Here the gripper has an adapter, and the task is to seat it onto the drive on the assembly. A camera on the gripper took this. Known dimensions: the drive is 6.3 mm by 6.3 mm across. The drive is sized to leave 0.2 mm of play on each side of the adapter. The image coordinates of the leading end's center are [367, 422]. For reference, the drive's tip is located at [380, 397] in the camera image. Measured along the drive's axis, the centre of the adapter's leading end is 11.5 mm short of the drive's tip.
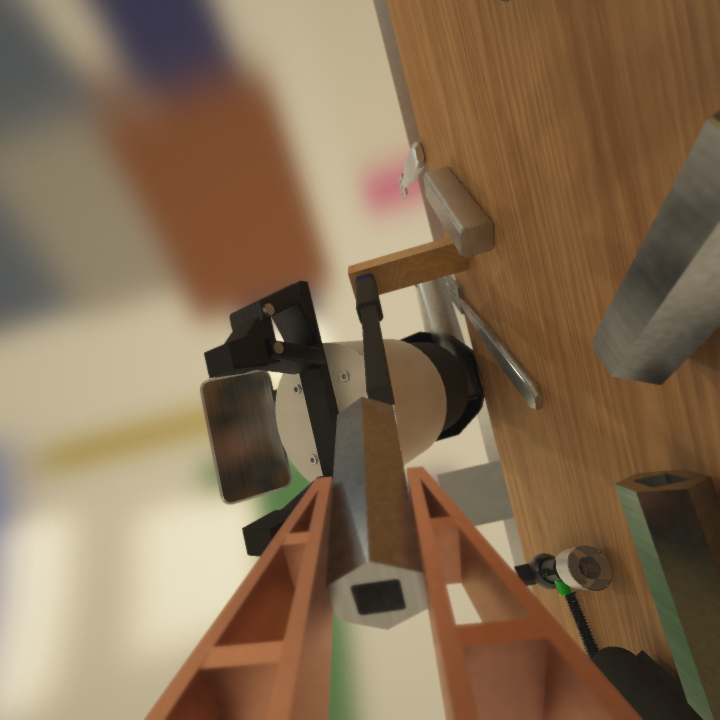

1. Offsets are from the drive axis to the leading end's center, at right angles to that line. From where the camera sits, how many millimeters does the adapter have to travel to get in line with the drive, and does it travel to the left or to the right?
3.8 mm, to the right

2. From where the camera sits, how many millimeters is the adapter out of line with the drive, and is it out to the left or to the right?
3.8 mm, to the left
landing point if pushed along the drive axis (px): [366, 397]
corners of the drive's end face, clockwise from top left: [365, 390], [389, 384], [395, 404], [372, 410]
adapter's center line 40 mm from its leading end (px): [378, 589]
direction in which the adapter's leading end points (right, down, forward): [-0.02, -0.43, 0.90]
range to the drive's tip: 10.0 cm
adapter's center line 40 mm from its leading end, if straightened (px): [378, 589]

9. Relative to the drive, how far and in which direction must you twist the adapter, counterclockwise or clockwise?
Twist it 5° counterclockwise.

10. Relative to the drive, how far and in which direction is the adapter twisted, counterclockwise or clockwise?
It's twisted 5° clockwise.
